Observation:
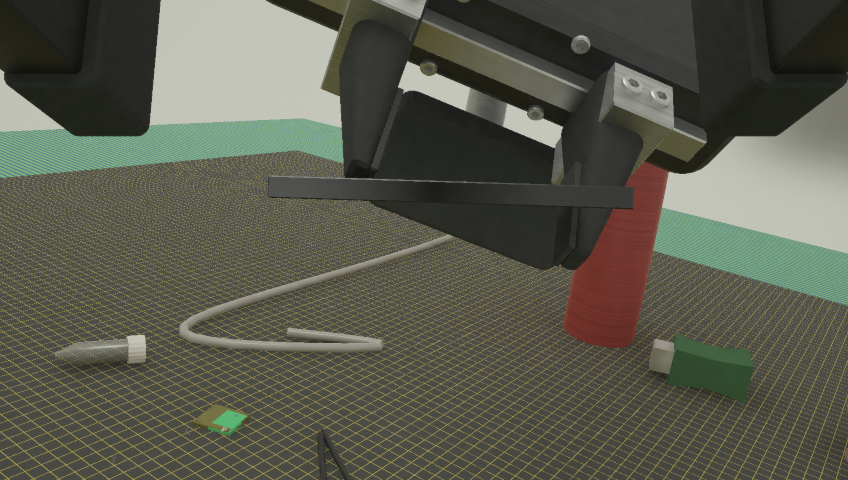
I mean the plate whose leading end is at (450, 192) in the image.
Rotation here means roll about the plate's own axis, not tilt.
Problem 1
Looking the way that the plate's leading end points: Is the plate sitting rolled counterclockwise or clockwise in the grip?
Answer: clockwise
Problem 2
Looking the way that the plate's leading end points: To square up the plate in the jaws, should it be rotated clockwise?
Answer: no
